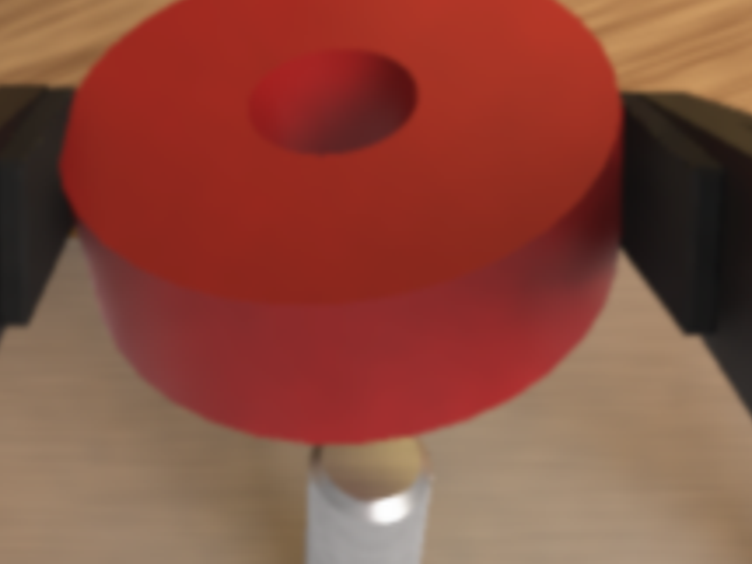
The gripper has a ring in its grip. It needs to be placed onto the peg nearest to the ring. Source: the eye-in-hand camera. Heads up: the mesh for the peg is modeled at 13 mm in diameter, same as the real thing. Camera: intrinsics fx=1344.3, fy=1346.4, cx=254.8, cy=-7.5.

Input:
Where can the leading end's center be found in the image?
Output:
(351, 232)
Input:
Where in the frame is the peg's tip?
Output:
(371, 457)
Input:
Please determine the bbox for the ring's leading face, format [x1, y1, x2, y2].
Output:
[96, 76, 618, 447]
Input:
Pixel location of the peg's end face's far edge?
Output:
(373, 415)
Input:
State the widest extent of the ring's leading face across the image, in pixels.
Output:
525
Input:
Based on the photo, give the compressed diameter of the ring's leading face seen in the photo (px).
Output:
366
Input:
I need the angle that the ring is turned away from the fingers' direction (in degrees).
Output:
66
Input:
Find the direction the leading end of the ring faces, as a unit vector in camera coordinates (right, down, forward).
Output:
[0.14, 0.83, 0.53]
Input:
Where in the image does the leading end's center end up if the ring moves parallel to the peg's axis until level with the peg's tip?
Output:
(337, 462)
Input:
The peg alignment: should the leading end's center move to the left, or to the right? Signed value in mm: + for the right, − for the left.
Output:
3.5
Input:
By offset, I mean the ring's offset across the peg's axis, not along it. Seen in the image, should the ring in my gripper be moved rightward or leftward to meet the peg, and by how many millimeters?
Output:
Rightward, 3.5 mm
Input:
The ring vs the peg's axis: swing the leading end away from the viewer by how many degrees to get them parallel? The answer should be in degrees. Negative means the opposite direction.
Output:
5
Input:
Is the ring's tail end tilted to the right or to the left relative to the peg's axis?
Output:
left
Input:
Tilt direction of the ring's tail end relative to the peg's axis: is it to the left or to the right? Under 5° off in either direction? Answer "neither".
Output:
left
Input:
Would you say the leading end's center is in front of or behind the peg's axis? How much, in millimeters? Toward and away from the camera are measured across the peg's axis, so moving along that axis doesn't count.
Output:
1.1 mm in front
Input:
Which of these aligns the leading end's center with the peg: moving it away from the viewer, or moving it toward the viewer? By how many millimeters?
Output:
1.1 mm away
